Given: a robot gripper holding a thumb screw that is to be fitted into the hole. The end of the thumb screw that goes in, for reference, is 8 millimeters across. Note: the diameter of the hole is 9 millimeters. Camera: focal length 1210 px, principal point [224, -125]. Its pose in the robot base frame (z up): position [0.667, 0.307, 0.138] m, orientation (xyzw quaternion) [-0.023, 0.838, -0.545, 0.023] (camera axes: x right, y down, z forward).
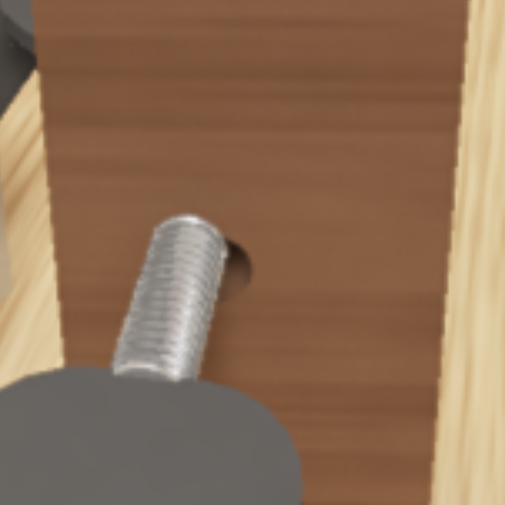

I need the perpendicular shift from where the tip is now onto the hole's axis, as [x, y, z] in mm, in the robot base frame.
[-2.0, 0.0, -3.7]

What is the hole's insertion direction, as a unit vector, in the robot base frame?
[0.02, -1.00, 0.00]

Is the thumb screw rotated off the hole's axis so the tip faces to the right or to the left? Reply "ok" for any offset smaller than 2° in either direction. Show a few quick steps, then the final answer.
Tip at [189, 244]
30 mm back along its center line: [120, 493]
If it were straight, that would be at [164, 497]
The difference has a component of 44.5 px to the left
At about 12.31 px/mm, that's 44.5 / 12.31 = 3.6 mm
Its back end leans asin(3.6 / 30) = 7° that way, so its tip points to the right
Answer: Right

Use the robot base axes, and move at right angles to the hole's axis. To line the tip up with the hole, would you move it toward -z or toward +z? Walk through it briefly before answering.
Move to the right ≈ 2.3 mm, along [-1.00, -0.02, -0.09]
Move away from the viewer ≈ 3.6 mm, along [0.09, 0.00, -1.00]
z: 2.3 × -0.09 + 3.6 × -1.0 = -3.8 mm
Answer: -z

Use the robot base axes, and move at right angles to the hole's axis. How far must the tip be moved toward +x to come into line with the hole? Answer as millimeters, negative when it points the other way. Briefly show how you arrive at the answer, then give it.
Move to the right ≈ 2.3 mm, along [-1.00, -0.02, -0.09]
Move away from the viewer ≈ 3.6 mm, along [0.09, 0.00, -1.00]
x: 2.3 × -1.0 + 3.6 × 0.09 = -2.0 mm
Answer: -2.0

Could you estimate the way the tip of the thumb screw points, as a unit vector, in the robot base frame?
[-0.10, -0.99, 0.00]

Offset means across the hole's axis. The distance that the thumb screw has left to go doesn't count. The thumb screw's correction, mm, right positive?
2.3 mm

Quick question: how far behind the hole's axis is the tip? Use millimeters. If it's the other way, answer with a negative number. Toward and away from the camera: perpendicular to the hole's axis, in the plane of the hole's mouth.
-3.6
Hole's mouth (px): [209, 269]

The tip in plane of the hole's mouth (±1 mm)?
Yes
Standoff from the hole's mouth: 0.6 mm
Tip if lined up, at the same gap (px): [209, 273]
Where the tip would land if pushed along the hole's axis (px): [190, 240]
